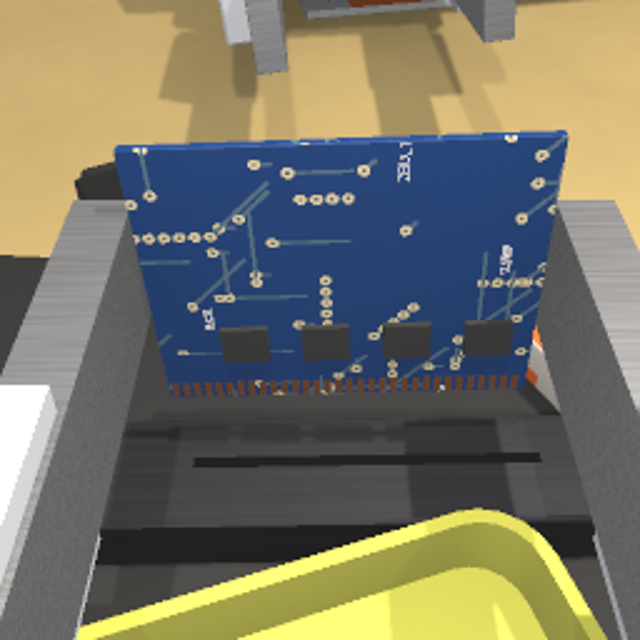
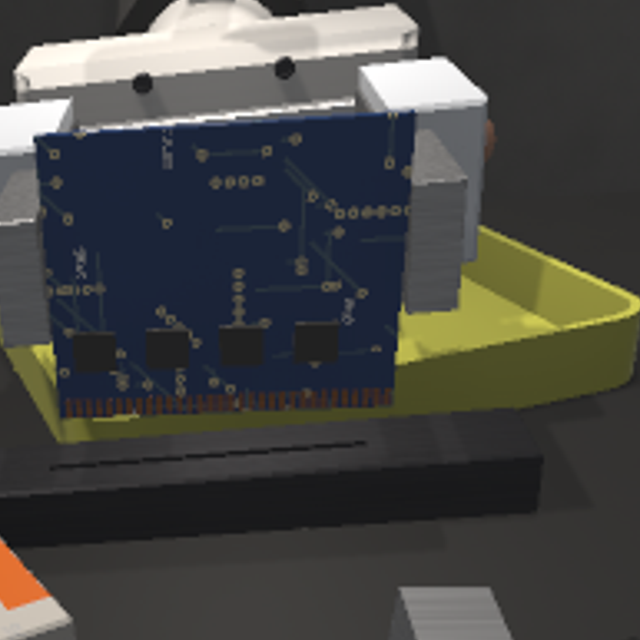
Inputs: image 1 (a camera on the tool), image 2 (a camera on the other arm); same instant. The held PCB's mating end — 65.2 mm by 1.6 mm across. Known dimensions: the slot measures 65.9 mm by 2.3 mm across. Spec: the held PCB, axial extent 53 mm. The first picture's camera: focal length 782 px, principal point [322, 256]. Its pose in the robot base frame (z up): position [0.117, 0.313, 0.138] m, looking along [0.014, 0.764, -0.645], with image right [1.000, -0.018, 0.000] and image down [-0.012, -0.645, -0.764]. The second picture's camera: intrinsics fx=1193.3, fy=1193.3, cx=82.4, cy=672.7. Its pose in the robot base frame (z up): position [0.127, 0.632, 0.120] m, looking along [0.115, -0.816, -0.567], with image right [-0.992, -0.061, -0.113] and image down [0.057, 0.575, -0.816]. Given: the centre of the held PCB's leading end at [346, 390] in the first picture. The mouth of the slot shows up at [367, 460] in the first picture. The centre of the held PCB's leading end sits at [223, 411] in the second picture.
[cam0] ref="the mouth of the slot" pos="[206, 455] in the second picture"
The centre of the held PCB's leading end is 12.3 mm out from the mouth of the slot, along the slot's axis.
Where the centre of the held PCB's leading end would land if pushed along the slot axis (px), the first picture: [345, 431]
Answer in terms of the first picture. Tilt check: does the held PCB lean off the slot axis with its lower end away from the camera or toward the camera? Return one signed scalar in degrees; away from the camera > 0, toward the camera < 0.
-2
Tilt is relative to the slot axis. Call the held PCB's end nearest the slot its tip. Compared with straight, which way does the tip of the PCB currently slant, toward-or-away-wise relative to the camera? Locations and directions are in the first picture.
Toward the camera
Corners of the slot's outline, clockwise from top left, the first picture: [196, 457], [536, 452], [539, 462], [195, 467]
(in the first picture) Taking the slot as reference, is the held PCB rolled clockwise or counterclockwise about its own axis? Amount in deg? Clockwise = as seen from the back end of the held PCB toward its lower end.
Clockwise, 1 degree
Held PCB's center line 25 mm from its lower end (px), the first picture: [343, 288]
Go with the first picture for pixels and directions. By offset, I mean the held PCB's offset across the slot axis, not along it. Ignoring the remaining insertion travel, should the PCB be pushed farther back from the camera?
No.
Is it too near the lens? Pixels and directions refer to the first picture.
No
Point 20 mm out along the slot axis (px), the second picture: [200, 363]
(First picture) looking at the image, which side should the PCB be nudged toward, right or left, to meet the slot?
right
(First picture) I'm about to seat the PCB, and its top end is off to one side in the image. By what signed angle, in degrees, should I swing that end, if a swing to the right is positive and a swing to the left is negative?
2°
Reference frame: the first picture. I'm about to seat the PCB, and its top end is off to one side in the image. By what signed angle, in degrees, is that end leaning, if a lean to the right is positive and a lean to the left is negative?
-2°
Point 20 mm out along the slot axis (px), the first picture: [371, 391]
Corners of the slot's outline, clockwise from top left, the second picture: [53, 465], [363, 441], [365, 445], [52, 470]
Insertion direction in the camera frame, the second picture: [0.11, 0.82, 0.57]
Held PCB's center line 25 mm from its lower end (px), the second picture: [222, 286]
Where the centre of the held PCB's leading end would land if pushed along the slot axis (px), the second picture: [226, 468]
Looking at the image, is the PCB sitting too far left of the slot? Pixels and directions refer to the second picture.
No
